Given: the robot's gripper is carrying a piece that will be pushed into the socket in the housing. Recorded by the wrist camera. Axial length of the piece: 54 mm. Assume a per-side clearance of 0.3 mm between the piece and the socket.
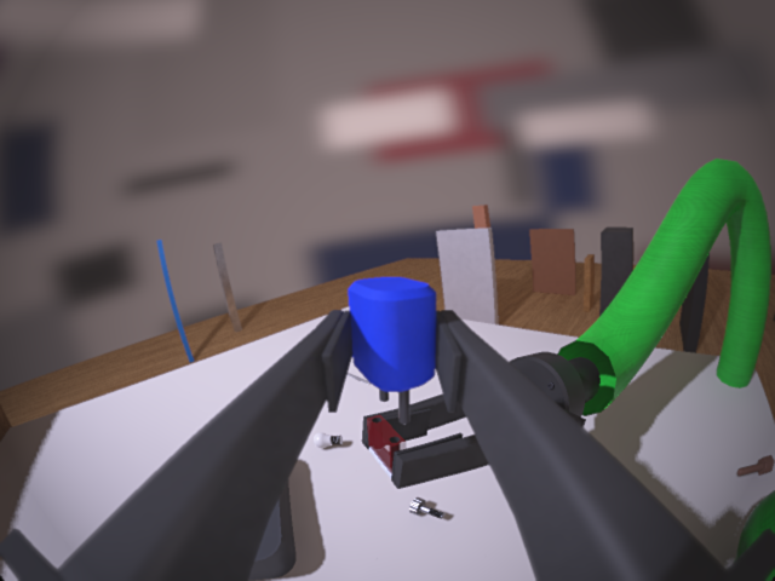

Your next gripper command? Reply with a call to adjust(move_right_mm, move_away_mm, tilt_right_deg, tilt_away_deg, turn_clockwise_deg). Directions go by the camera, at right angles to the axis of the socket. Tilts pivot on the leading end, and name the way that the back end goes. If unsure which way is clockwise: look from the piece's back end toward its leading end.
adjust(-4.1, 12.9, 0, 0, -2)

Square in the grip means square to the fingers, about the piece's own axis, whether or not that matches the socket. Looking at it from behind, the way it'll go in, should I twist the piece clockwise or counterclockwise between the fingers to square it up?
clockwise

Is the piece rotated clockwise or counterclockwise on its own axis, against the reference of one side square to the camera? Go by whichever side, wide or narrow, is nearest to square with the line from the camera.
Counterclockwise
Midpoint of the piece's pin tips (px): [393, 410]
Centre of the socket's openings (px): [385, 429]
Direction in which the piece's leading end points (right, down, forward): [0.03, 0.99, 0.16]
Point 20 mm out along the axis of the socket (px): [383, 395]
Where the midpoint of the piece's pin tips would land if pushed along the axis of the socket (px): [394, 445]
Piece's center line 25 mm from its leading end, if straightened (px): [392, 356]
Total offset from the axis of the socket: 13.6 mm
